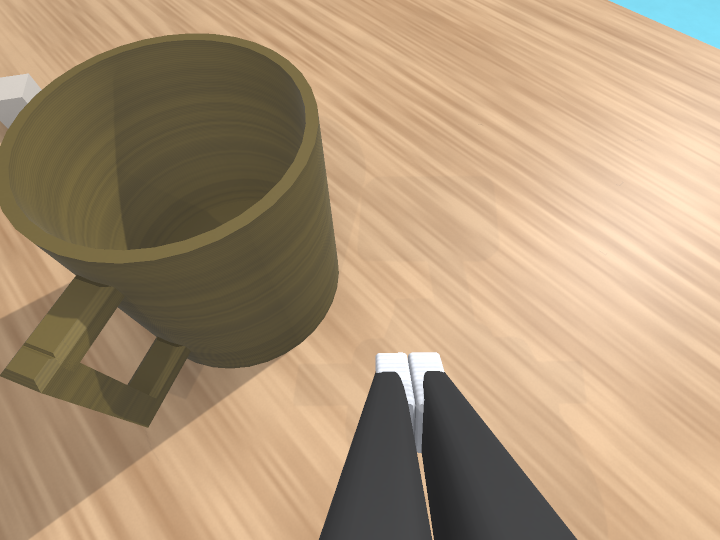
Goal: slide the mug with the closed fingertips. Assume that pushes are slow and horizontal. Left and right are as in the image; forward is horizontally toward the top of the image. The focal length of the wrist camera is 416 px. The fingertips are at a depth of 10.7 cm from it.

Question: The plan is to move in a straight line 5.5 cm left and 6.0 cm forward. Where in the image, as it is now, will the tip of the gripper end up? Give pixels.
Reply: (228, 195)

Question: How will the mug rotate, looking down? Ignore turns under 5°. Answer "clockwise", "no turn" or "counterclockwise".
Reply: counterclockwise
